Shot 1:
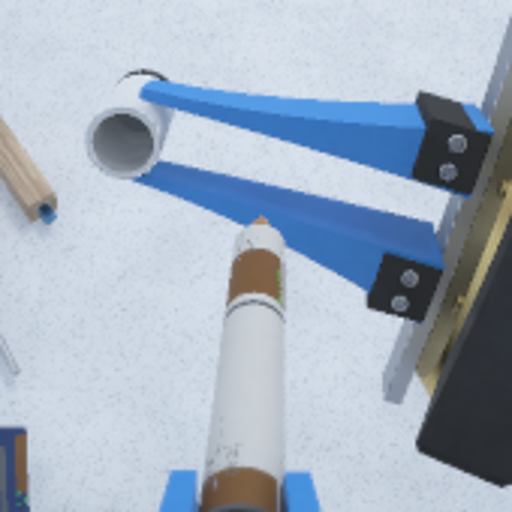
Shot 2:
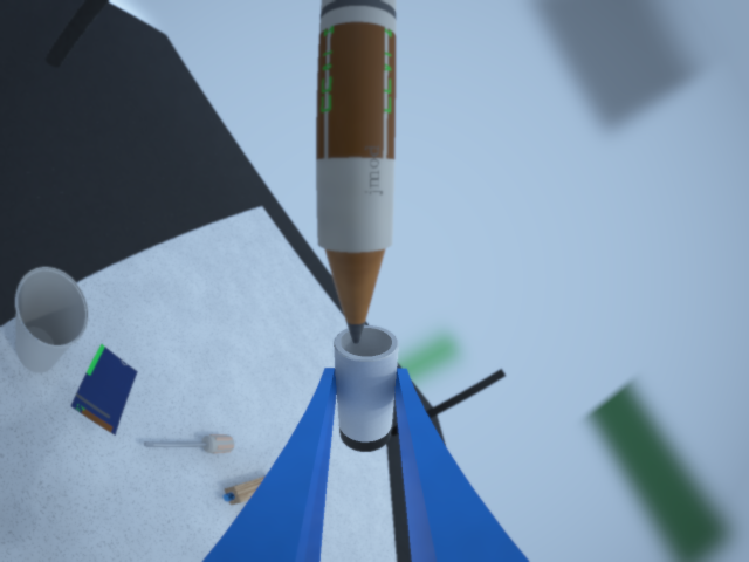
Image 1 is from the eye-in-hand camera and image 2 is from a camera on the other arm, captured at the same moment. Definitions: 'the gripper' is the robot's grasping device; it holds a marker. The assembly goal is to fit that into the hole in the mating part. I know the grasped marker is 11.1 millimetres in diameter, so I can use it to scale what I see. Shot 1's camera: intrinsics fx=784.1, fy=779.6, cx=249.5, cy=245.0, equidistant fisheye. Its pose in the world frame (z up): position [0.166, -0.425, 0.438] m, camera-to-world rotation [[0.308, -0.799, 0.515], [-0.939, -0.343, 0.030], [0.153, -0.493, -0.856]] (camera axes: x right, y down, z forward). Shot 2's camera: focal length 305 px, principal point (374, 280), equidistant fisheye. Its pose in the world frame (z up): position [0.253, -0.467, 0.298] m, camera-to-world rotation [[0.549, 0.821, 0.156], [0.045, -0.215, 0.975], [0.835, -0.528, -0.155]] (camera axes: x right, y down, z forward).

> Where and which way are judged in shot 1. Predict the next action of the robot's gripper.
Swing the marker's tail end 2 degrees right, pivoting on its leading end. Move the marker 37.7 mm left and 2.3 mm towards the camera. Then guide it straight in.
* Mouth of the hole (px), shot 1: (122, 143)
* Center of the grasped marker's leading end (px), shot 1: (261, 216)
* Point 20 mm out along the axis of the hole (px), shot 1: (110, 168)
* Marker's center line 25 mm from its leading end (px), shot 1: (258, 263)
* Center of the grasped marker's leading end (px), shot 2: (356, 341)
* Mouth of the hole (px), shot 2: (366, 341)
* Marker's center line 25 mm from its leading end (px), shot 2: (355, 188)
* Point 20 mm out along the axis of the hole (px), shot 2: (367, 282)
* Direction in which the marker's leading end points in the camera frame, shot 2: [-0.01, 0.94, 0.35]
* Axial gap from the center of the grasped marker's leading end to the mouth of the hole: 25.1 mm
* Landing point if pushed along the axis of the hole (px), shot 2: (357, 435)
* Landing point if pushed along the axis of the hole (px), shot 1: (260, 180)
